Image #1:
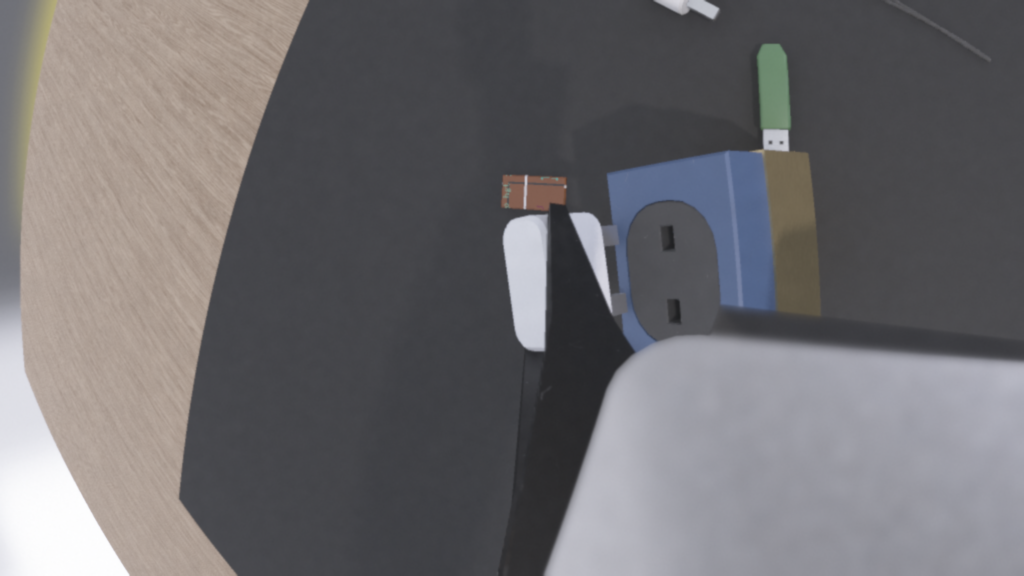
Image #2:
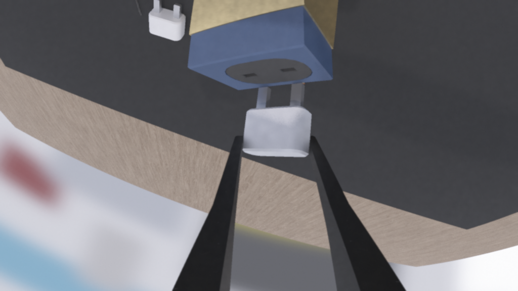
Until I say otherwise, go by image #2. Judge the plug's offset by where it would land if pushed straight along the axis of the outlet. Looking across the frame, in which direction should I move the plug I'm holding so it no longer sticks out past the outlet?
To the left.
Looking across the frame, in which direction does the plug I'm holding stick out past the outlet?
To the right.
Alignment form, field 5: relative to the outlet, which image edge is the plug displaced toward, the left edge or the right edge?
Right edge
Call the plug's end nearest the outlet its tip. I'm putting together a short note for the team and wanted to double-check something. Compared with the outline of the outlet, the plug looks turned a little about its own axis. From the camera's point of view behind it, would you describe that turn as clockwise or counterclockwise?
Counterclockwise
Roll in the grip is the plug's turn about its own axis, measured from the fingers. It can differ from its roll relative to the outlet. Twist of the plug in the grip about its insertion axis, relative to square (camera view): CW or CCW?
CCW
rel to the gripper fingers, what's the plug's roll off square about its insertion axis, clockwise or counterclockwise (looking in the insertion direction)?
counterclockwise
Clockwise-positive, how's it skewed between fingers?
-31°
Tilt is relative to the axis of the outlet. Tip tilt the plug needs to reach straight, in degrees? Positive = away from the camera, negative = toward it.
-6°
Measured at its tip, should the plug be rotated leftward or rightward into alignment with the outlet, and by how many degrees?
Leftward, 5°
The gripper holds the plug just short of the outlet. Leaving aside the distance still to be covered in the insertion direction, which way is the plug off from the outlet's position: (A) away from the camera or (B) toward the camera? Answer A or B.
A
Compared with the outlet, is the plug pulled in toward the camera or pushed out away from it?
Pushed out
